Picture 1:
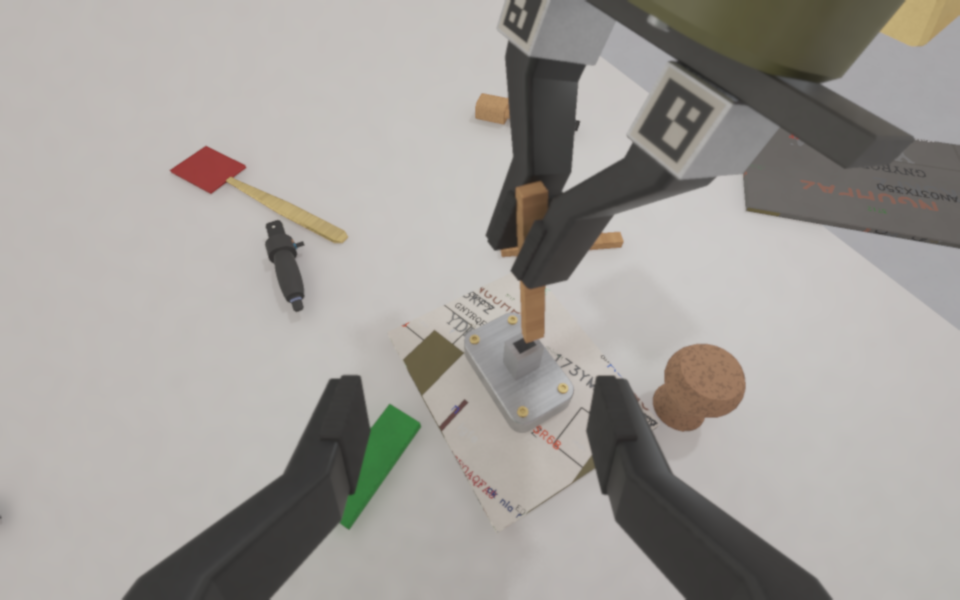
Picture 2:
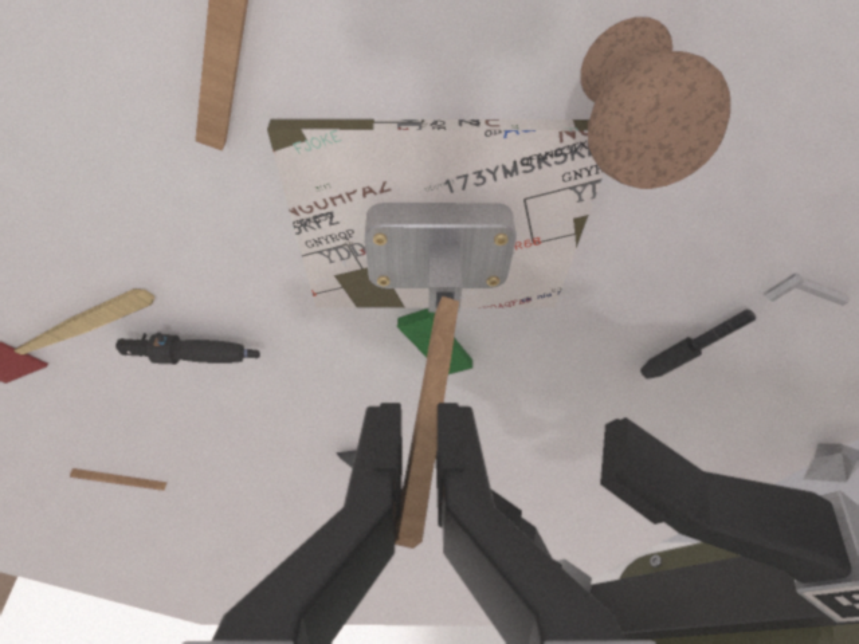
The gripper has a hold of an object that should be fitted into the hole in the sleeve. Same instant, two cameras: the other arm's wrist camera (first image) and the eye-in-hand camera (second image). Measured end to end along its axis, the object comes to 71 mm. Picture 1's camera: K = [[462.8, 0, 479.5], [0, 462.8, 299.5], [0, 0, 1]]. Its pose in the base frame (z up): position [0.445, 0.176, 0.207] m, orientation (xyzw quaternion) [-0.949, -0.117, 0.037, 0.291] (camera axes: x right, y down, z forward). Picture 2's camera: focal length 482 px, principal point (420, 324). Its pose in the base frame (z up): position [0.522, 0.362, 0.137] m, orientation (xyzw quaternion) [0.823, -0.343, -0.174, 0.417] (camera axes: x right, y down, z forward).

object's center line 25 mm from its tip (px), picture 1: (532, 294)
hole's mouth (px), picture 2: (445, 300)
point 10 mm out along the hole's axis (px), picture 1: (526, 332)
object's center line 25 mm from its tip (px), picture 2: (435, 373)
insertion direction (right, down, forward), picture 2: [0.00, -0.81, 0.59]
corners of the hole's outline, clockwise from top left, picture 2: (436, 291), (454, 291), (453, 308), (435, 308)
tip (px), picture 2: (447, 305)
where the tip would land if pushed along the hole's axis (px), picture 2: (447, 293)
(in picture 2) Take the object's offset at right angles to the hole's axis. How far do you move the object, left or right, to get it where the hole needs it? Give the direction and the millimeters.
0.7 mm left
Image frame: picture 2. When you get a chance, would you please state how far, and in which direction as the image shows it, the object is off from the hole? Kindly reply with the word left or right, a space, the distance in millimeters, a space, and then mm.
right 0.7 mm
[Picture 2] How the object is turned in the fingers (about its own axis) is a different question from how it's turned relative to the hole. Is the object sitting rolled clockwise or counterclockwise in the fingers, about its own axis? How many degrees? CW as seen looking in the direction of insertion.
13.5° clockwise
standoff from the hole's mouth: 4.9 mm
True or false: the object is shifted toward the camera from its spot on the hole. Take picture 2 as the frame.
True
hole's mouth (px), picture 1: (524, 344)
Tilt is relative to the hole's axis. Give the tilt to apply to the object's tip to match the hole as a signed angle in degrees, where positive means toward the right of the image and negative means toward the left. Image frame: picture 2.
-9.5°
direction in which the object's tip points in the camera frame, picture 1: [0.09, 0.67, 0.74]
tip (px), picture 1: (532, 335)
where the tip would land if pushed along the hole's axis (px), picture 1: (531, 341)
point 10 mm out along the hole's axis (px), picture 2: (445, 324)
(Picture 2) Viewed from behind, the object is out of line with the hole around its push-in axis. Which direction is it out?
Clockwise
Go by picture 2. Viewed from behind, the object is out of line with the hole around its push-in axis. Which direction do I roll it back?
Counterclockwise
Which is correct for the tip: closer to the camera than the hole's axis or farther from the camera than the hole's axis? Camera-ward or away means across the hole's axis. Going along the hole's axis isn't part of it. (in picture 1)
farther
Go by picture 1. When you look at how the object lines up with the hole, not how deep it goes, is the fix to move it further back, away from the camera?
No
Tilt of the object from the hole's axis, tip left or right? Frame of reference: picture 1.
right
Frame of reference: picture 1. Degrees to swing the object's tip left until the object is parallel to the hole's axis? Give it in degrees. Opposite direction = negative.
6.6
